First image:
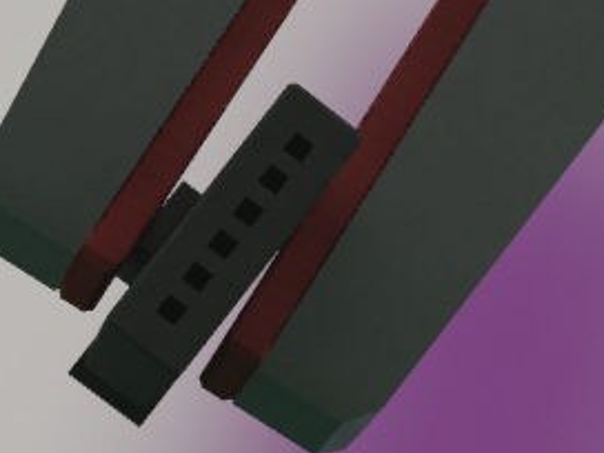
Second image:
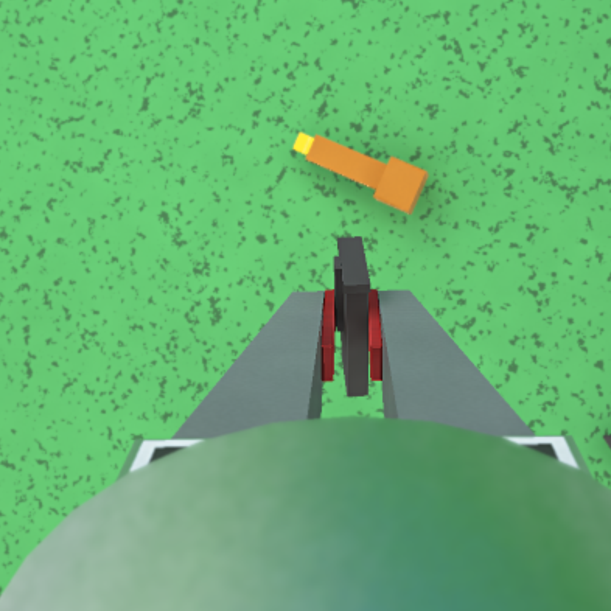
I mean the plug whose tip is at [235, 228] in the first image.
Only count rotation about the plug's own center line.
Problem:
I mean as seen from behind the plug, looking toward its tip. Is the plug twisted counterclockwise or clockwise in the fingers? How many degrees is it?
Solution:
Counterclockwise, 5°
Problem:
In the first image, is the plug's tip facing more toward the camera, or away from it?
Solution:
Toward
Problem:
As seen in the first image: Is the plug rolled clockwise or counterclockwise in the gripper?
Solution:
Clockwise
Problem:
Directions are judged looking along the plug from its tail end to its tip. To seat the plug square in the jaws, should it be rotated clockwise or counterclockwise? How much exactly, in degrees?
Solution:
Clockwise, 5°
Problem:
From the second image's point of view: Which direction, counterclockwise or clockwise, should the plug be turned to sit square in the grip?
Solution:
Clockwise
